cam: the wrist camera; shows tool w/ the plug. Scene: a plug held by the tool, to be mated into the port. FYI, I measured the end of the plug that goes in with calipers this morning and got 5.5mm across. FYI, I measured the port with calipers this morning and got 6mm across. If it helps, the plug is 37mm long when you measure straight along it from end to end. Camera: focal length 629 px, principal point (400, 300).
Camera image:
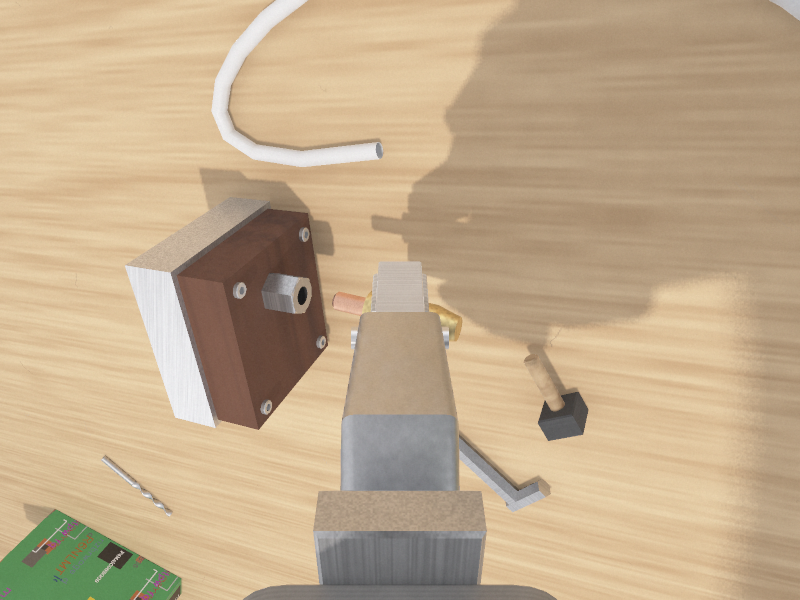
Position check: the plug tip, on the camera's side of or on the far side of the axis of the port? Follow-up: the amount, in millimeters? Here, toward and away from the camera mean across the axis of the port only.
camera's side, 11 mm
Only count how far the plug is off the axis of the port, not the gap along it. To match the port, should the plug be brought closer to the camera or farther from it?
Farther
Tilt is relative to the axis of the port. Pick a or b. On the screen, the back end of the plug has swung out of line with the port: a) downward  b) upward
a
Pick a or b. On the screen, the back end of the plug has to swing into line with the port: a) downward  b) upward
b
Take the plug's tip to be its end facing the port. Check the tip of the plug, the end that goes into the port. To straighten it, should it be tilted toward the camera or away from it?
Away from it
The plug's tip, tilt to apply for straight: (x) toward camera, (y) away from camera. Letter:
y
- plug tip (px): (335, 300)
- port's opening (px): (302, 295)
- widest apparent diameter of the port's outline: 19 px
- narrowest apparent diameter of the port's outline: 9 px
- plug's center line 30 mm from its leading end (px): (432, 323)
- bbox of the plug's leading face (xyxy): [332, 293, 338, 306]
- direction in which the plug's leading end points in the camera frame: [-0.92, -0.21, 0.32]
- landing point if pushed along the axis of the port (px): (284, 292)
